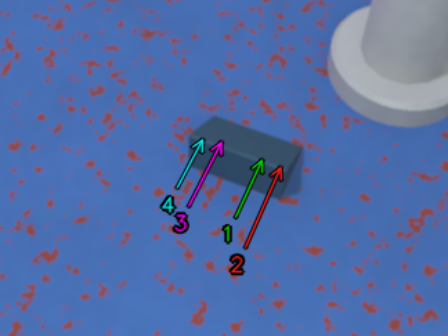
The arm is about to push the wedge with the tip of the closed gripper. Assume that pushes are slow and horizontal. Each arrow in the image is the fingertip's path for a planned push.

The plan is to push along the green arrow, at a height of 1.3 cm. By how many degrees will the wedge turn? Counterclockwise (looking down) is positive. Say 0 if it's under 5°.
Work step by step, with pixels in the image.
The push goes from [235, 217] to [261, 160].
In the image, it goes mostly up.
The center of mass is at [243, 154].
The push's line passes right of the center of mass.
Pushing up, right of the center of mass, turns it counterclockwise.
Answer: 26
